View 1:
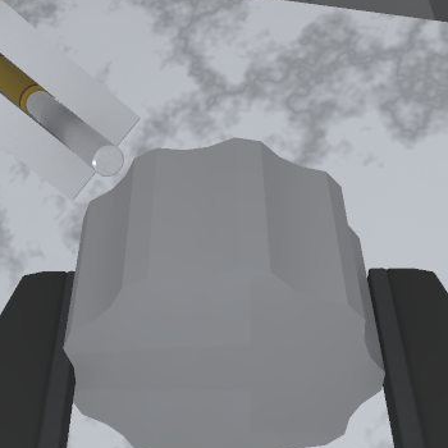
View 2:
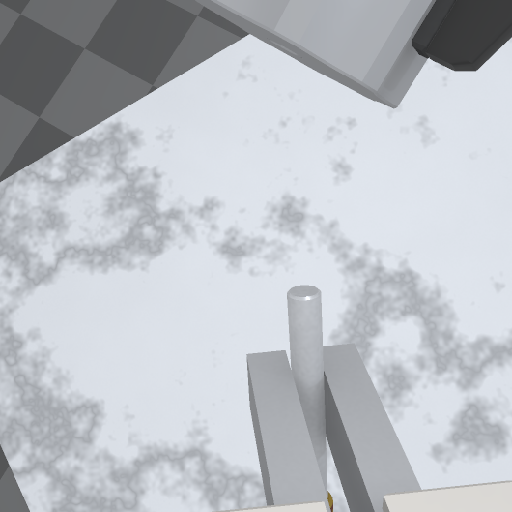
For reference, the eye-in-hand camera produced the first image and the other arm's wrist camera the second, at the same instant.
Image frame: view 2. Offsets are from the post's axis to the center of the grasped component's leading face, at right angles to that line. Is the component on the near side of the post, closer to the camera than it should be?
No

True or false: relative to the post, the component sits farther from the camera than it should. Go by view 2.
True

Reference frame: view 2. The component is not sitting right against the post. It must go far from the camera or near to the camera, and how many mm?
Near to the camera, by 1 mm.

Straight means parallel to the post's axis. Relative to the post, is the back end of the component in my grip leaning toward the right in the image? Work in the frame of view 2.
Yes

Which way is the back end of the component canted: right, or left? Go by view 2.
It's canted right.

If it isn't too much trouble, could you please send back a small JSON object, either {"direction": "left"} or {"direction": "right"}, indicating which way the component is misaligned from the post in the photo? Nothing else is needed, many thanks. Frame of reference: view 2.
{"direction": "left"}

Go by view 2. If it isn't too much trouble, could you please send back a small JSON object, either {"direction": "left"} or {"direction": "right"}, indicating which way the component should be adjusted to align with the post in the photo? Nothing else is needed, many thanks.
{"direction": "right"}
